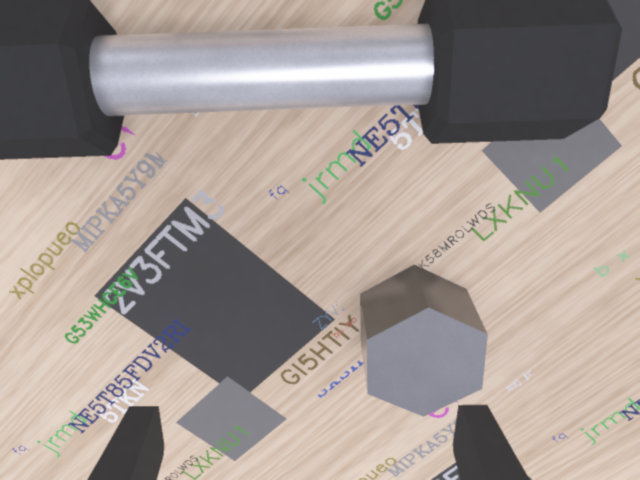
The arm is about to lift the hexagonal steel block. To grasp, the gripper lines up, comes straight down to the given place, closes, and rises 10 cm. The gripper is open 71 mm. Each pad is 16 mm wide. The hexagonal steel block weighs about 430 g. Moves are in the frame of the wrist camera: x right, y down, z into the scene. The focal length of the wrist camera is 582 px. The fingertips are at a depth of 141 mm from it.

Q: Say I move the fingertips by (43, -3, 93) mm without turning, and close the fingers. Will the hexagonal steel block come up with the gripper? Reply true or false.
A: true

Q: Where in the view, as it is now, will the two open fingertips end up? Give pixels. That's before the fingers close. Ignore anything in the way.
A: (332, 344) and (509, 343)

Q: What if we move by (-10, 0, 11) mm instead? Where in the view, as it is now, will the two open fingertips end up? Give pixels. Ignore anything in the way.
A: (135, 412) and (408, 411)

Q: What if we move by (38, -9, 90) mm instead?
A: (319, 329) and (497, 329)

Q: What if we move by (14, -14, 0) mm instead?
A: (220, 367) and (513, 367)

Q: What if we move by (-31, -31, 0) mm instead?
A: (34, 295) and (328, 295)
